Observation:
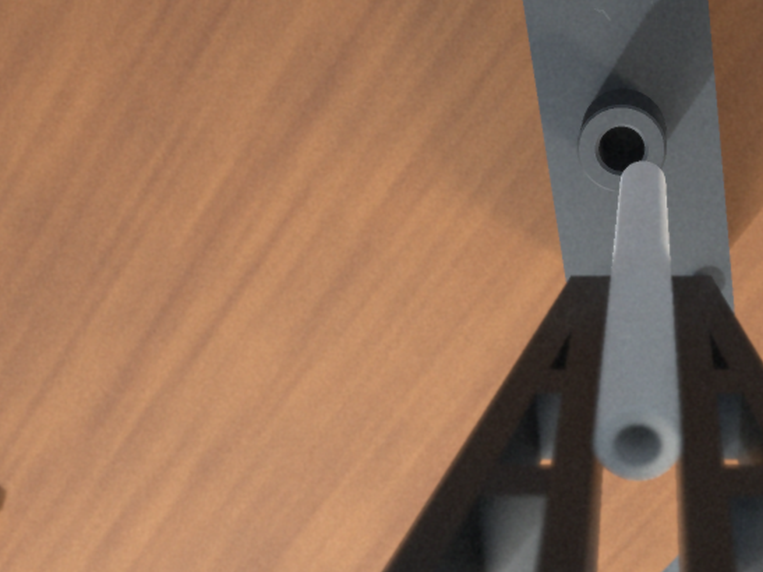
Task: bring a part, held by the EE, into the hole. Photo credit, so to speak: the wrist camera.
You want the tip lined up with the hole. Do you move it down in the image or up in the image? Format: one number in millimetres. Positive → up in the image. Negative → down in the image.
0
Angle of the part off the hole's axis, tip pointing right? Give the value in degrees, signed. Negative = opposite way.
0
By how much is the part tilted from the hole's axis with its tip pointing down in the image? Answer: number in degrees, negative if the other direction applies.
0
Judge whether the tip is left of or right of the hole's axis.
Right
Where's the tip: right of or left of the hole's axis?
Right
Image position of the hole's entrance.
(621, 149)
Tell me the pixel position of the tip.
(643, 182)
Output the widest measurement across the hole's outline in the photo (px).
46 px
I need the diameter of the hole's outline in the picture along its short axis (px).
45 px
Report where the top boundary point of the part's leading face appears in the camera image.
(642, 161)
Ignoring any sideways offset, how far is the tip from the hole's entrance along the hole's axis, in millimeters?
Hard to tell from nearly end-on: probably 7 to 22 mm. A side view would help.
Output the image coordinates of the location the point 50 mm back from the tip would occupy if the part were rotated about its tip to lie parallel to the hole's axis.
(639, 351)
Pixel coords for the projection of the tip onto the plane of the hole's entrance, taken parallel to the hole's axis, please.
(643, 152)
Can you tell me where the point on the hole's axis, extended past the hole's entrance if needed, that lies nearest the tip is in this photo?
(618, 180)
